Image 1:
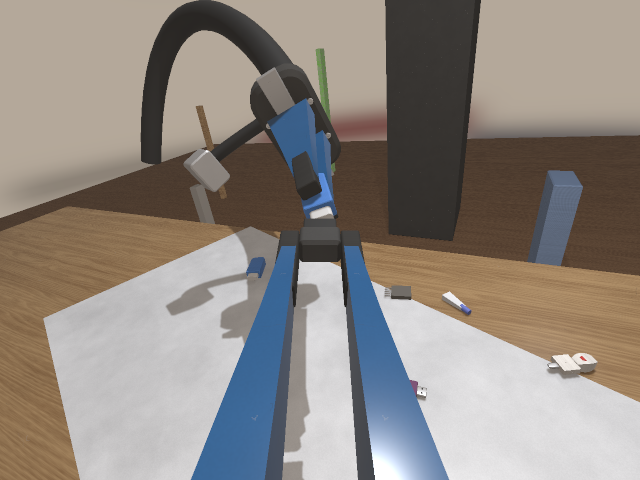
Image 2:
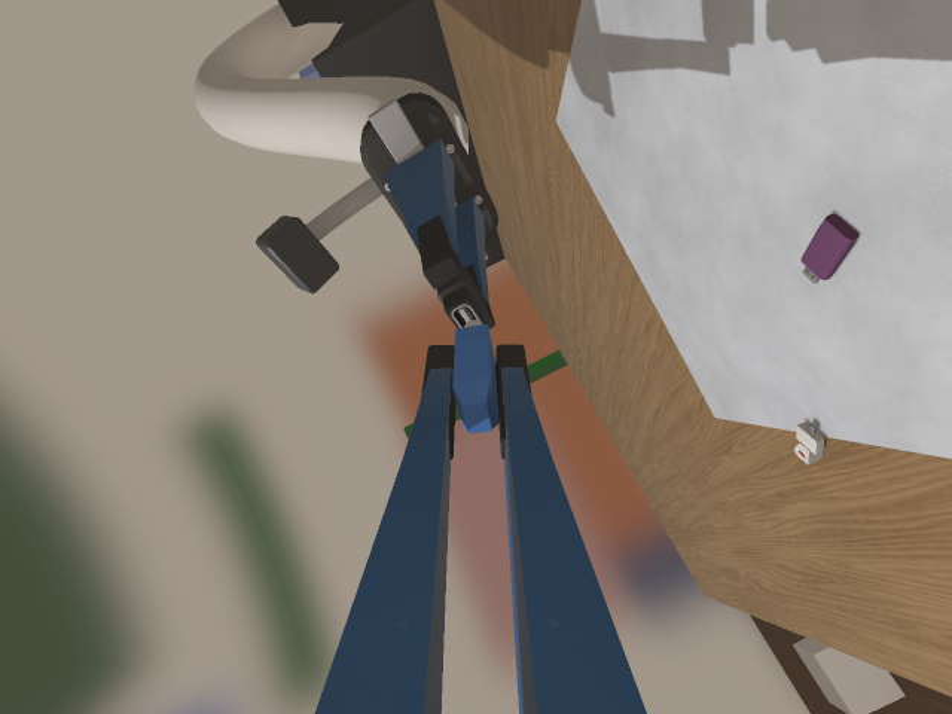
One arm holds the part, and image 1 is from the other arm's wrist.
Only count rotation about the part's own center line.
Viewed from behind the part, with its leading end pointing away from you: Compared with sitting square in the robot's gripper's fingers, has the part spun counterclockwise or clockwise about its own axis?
counterclockwise

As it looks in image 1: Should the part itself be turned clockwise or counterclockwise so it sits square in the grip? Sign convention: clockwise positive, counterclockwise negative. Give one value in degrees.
-10
